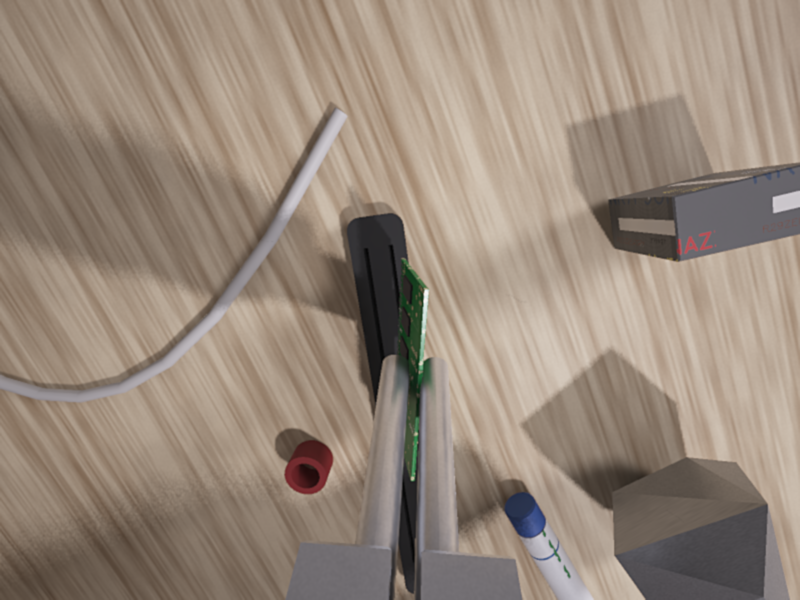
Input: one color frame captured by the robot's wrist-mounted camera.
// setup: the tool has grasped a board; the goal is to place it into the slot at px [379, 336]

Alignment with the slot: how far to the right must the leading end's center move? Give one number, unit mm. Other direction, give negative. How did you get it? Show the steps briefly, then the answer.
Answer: Leading end at (399, 346), slot at (379, 336)
Gap along the axis ≈ 6.0 mm
Pushed straight in, it lands at (399, 342)
Its miss has a component of 21.3 px to the right
Scale that way ≈ 2.04 px/mm
Offset = 21.3 / 2.04 = 10.4 mm
Answer: -10.4
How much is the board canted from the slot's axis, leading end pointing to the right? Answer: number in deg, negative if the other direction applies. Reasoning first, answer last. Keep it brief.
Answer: Leading end at (399, 346)
30 mm back along its center line: (413, 381)
If it were straight, that would be at (394, 373)
The difference has a component of 20.9 px to the right
At about 2.49 px/mm, that's 20.9 / 2.49 = 8.4 mm
Its rear end leans asin(8.4 / 30) = 16° that way, so its leading end points to the left
Answer: -16
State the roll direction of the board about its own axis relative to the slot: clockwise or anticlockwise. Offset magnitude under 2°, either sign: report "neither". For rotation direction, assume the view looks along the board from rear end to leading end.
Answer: Clockwise
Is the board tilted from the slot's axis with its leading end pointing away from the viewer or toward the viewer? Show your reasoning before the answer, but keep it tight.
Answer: Leading end at (399, 346)
30 mm back along its center line: (413, 381)
If it were straight, that would be at (394, 373)
The difference has a component of 5.2 px away from the viewer
At about 2.3 px/mm, that's 5.2 / 2.3 = 2.3 mm
Its rear end leans asin(2.3 / 30) = 4° that way, so its leading end points toward the viewer
Answer: Toward
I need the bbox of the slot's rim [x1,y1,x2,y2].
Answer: [363, 250, 393, 413]
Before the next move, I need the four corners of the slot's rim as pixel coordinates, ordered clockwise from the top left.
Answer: (363, 251), (368, 250), (393, 412), (389, 413)
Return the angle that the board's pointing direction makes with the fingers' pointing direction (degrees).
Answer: 18°
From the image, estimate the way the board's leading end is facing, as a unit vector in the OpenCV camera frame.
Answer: [-0.19, -0.36, 0.91]
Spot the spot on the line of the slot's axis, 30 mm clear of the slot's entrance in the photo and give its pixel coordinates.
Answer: (371, 359)
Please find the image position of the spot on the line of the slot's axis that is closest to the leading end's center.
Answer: (377, 340)
